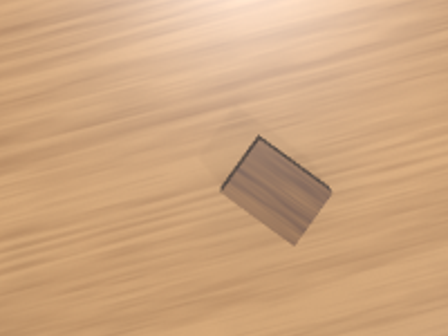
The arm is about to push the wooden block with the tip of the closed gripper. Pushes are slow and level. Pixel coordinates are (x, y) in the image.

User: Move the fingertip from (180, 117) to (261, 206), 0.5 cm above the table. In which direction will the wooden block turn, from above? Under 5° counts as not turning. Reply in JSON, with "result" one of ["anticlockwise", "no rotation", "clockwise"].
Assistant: {"result": "anticlockwise"}
